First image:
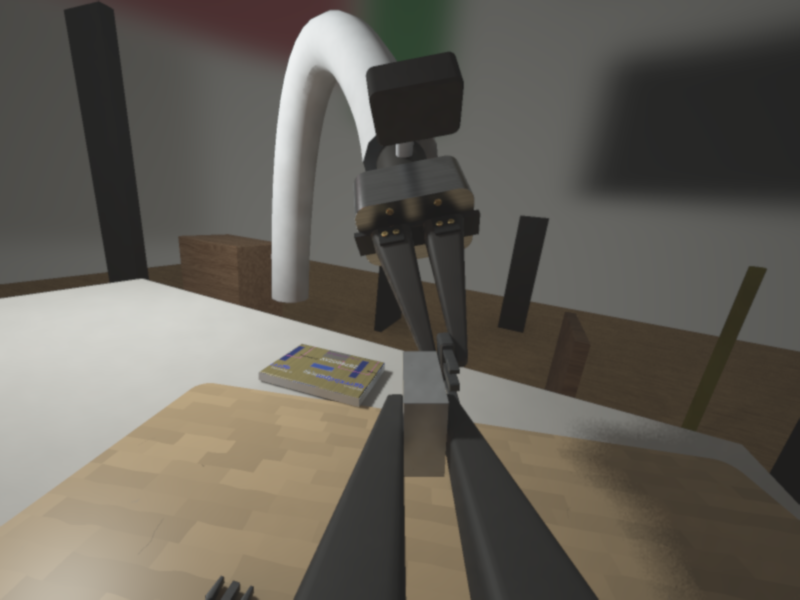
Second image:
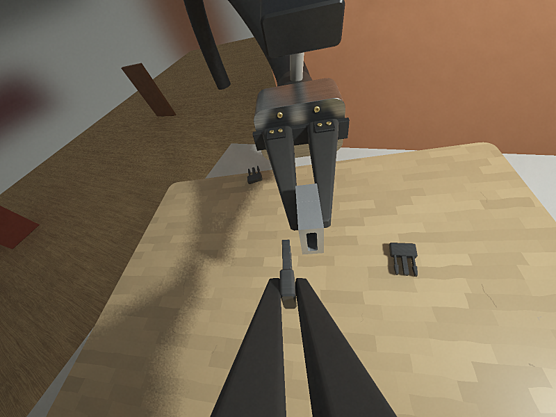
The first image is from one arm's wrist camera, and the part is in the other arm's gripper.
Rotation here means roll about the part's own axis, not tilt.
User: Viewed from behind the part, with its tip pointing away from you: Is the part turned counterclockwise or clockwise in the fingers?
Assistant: Counterclockwise
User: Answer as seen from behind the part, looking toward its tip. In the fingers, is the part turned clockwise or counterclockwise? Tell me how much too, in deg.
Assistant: 7° counterclockwise
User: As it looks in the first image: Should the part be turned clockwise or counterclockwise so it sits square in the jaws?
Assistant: Counterclockwise
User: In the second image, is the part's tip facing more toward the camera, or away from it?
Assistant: Away
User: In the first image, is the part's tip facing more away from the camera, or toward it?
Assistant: Toward
